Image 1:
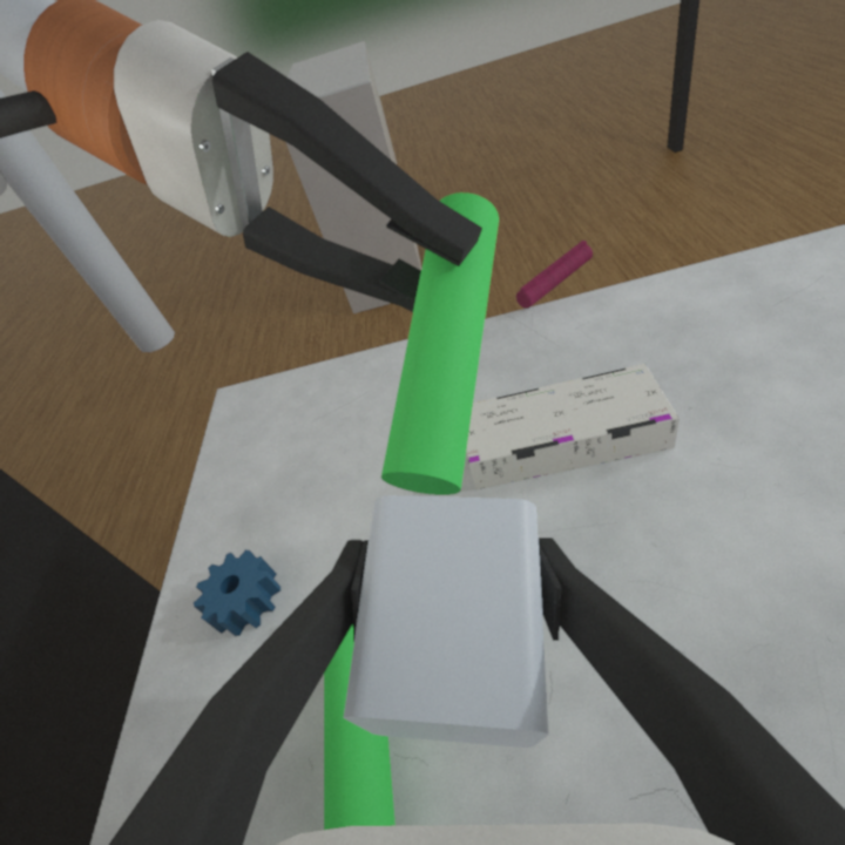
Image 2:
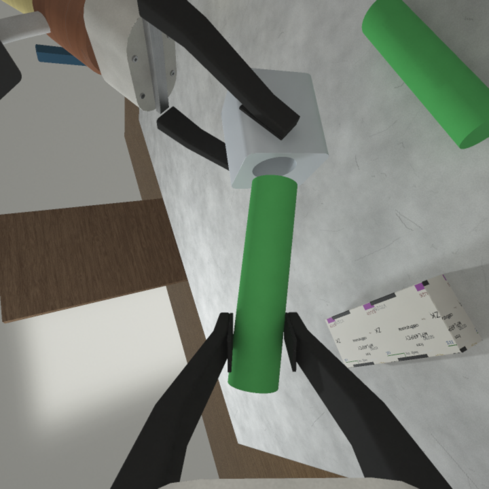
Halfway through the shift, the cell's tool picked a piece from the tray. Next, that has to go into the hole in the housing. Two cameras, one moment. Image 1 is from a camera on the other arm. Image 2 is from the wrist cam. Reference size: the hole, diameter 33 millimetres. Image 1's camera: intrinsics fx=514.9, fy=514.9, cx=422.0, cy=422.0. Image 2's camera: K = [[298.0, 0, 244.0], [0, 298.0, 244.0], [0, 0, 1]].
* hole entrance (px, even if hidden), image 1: (437, 528)
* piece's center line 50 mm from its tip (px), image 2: (266, 254)
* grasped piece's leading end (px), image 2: (274, 184)
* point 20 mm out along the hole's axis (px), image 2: (279, 193)
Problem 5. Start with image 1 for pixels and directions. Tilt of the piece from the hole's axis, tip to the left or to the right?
left
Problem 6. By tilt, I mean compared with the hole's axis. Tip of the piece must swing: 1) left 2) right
2
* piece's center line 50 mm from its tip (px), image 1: (439, 370)
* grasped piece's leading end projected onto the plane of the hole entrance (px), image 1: (417, 521)
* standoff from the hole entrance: 15.9 mm
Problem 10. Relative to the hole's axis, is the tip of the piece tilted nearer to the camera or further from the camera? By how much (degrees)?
further, 15°
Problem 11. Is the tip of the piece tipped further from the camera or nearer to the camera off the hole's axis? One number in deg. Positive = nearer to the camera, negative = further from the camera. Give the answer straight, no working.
-15
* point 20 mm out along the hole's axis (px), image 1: (440, 482)
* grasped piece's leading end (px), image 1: (420, 484)
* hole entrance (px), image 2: (274, 168)
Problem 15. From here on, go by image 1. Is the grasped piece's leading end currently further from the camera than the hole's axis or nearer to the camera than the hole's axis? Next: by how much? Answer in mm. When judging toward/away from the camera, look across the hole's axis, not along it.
nearer, 4.6 mm
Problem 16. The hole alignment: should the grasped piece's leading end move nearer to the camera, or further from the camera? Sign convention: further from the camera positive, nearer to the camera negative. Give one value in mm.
4.6
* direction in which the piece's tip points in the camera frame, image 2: [0.12, -0.98, 0.17]
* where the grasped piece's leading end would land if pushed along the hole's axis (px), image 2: (270, 163)
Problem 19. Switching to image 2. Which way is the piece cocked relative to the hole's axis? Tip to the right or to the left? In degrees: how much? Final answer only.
right, 15°
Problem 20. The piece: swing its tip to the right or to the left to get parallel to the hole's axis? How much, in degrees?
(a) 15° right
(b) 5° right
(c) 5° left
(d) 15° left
d
